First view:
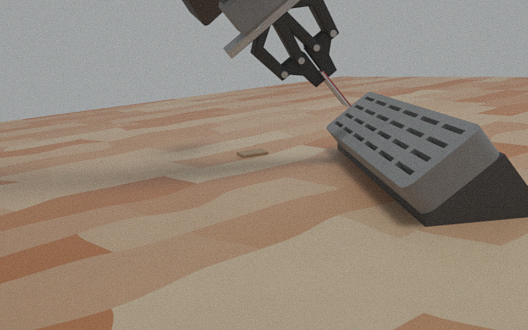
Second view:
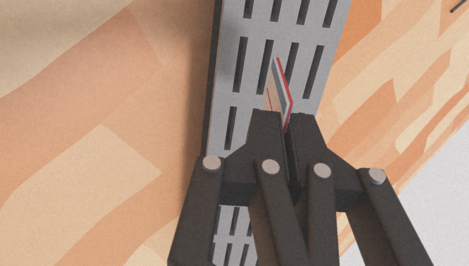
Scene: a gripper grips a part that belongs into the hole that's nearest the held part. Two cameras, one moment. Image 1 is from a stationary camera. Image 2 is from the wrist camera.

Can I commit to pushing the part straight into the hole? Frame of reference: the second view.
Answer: Yes. It's lined up and straight, so push it straight in.
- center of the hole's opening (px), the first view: [358, 121]
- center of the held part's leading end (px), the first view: [347, 105]
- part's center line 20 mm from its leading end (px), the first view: [330, 84]
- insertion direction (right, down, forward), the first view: [0.64, 0.74, 0.21]
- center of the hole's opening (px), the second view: [264, 68]
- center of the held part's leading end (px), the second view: [269, 86]
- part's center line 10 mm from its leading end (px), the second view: [272, 99]
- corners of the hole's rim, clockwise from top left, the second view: [266, 39], [274, 40], [262, 94], [255, 94]
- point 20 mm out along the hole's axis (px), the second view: [270, 92]
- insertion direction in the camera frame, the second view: [-0.04, -0.59, 0.80]
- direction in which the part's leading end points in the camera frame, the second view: [-0.03, -0.59, 0.81]
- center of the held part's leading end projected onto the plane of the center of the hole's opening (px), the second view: [265, 68]
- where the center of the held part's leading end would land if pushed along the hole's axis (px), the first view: [359, 120]
